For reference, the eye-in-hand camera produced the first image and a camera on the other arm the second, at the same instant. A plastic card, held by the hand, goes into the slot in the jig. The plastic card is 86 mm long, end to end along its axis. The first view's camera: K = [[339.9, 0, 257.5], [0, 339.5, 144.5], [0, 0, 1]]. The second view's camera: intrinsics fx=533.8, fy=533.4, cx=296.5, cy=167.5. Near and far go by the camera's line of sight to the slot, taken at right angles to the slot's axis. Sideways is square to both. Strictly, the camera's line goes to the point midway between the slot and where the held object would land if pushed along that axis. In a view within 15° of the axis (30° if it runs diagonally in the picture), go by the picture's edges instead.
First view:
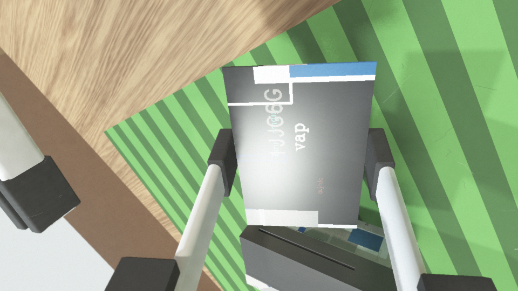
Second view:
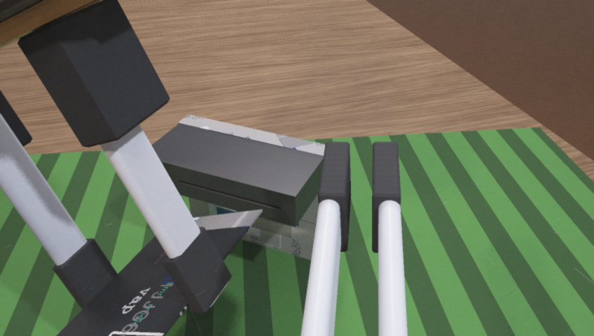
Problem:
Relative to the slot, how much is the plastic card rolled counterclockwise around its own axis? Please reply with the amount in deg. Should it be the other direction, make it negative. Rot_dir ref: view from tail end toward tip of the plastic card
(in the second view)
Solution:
24
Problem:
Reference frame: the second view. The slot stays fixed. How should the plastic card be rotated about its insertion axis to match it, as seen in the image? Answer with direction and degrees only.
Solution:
clockwise 24 degrees
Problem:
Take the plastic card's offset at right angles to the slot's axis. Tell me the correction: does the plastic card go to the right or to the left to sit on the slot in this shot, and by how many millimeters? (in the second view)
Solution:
To the left, 1.8 millimeters
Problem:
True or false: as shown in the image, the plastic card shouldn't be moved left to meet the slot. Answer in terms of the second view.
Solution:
False
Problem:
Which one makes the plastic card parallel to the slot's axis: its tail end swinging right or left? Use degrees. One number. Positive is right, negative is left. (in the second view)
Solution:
0
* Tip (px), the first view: [300, 226]
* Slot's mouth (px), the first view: [303, 247]
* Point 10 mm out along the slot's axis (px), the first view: [303, 235]
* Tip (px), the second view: [214, 215]
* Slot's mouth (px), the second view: [227, 194]
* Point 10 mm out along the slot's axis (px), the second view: [216, 206]
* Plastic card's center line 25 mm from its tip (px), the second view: [182, 250]
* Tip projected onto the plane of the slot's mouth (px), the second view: [230, 197]
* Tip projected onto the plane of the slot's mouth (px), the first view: [301, 245]
